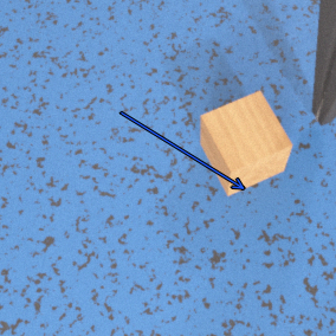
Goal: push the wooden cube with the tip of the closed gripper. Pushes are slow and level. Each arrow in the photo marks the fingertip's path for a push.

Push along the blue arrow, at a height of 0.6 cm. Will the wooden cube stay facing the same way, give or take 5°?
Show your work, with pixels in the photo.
The push goes from (121, 112) to (242, 188).
In the photo, it goes mostly right.
The center of mass is at (243, 144). Projected to the push's height, it's at (242, 151).
The push's line passes below the center of mass.
Pushing right, below the center of mass, turns it counterclockwise.
Answer: No
